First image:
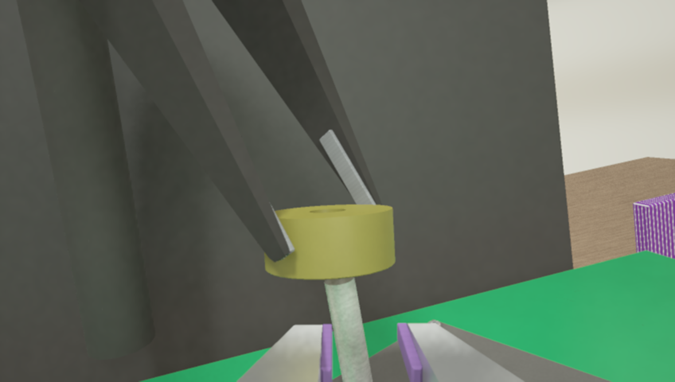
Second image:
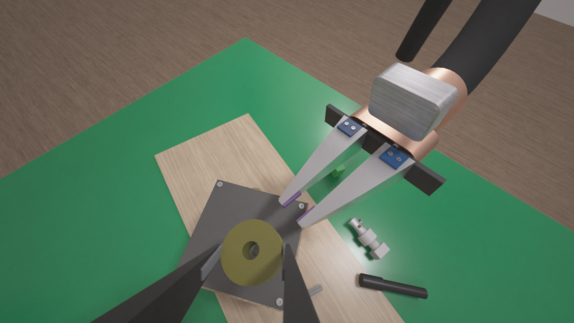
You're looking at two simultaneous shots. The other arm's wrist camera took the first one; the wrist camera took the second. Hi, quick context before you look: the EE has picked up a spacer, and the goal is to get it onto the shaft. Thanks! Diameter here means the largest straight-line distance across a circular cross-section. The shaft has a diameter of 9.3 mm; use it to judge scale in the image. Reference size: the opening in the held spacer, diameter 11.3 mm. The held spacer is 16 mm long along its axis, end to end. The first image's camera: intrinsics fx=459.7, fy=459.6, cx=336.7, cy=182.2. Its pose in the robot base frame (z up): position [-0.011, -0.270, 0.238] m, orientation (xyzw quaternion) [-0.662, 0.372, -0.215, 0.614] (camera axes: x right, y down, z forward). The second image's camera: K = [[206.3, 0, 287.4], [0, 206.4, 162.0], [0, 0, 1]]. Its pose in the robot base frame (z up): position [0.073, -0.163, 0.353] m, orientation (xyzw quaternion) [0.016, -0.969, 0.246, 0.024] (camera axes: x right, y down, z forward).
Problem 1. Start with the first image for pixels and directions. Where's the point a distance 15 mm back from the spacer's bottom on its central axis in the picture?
[327, 215]
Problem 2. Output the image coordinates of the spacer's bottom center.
[330, 263]
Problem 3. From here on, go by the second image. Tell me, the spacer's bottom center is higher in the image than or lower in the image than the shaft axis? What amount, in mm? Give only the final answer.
Lower, 2.4 mm
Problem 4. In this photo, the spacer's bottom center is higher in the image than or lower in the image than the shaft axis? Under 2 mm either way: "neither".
Lower
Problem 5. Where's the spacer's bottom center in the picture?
[257, 253]
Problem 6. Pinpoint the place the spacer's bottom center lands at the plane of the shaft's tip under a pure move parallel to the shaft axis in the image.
[257, 253]
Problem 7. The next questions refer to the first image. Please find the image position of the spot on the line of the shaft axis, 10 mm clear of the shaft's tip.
[332, 243]
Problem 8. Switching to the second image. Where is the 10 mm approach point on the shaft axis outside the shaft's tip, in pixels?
[256, 248]
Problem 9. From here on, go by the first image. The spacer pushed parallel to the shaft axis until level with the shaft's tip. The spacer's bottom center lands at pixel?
[332, 274]
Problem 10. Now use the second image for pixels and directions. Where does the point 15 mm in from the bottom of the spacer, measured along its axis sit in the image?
[251, 250]
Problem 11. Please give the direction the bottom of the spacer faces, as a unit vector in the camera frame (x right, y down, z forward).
[0.12, 0.48, 0.87]
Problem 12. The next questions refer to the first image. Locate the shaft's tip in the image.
[338, 275]
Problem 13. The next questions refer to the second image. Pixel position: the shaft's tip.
[257, 249]
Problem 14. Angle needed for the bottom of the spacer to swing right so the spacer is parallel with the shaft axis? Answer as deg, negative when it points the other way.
-9.8
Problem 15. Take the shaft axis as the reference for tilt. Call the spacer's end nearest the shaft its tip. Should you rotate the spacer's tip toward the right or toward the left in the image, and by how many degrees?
Toward the left, 9.8°
